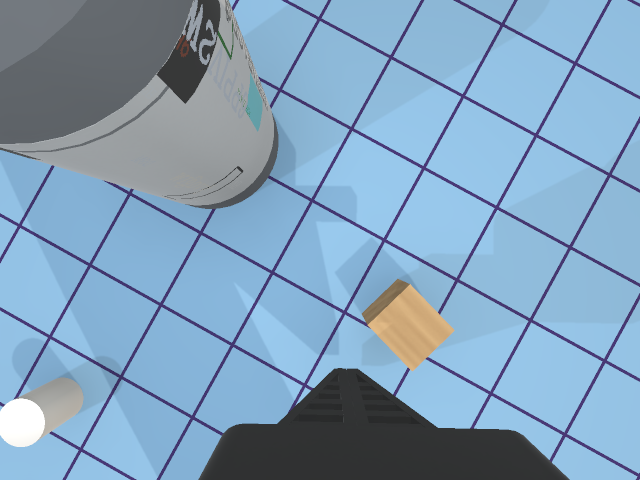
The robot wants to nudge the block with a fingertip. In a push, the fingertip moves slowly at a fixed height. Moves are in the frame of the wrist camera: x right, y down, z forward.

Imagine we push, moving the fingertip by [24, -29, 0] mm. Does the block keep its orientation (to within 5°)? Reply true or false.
false

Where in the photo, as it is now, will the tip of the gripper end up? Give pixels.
[404, 309]
